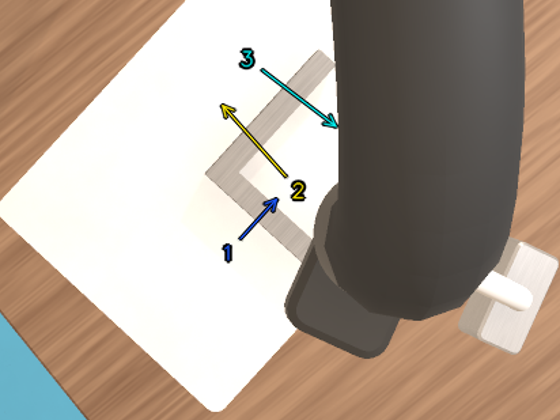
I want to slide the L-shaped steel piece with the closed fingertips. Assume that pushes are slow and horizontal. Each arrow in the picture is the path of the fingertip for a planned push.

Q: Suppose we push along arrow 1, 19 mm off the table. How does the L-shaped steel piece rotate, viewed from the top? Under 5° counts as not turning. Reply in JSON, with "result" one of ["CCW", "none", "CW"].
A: {"result": "CCW"}
